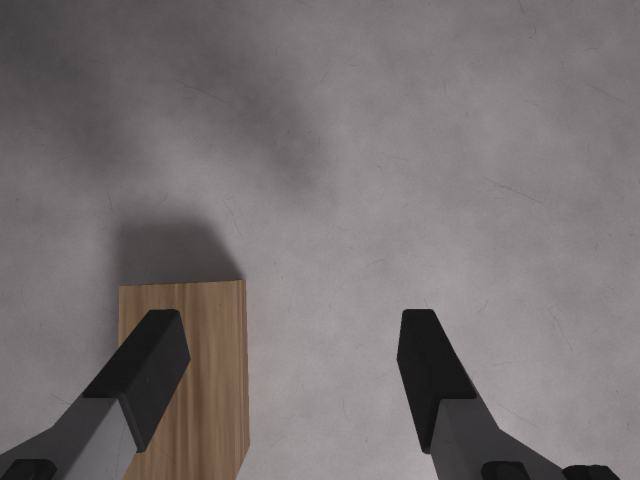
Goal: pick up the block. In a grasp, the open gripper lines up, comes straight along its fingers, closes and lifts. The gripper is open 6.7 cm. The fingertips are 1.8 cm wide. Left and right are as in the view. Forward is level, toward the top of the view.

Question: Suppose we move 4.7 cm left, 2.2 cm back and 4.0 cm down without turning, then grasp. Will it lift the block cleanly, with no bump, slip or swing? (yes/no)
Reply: yes

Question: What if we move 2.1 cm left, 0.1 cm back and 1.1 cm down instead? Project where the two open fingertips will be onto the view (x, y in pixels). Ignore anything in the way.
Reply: [141, 332] and [331, 332]

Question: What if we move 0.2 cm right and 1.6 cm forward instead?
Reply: [194, 285] and [404, 285]

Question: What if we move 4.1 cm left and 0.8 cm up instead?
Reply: [34, 341] and [264, 341]

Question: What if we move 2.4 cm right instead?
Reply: [261, 335] and [475, 336]

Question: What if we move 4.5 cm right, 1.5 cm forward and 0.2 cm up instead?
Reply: [328, 288] and [543, 287]
